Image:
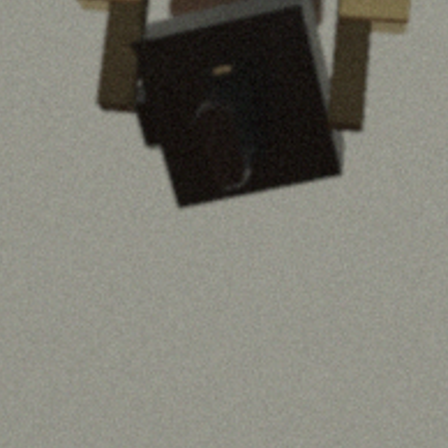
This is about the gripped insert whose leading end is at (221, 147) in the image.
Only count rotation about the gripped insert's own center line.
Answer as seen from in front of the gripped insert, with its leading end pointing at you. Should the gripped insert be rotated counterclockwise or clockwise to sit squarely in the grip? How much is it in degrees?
17 degrees clockwise
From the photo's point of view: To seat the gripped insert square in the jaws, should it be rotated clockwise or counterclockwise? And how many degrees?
17 degrees clockwise
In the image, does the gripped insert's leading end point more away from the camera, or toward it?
toward
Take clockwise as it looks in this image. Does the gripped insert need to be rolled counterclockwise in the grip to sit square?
no
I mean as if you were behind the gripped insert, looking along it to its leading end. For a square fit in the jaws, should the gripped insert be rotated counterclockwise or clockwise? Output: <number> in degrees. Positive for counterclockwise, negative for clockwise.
17
